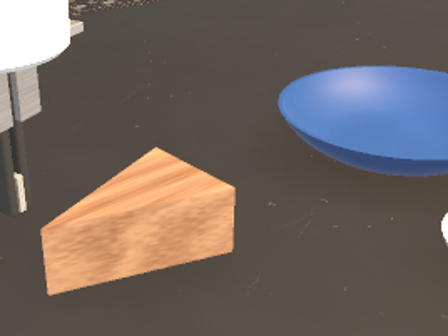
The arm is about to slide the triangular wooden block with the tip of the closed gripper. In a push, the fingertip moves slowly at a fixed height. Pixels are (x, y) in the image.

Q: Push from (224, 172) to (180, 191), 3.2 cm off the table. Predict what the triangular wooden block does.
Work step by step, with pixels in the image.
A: In the image, it goes mostly left.
The center of mass is at (147, 217). Projected to the push's height, it's at (147, 202).
The push's line passes through the center of mass.
Pushing left, through the center of mass, slides it with almost no turn.
Answer: It slides along with almost no turn.
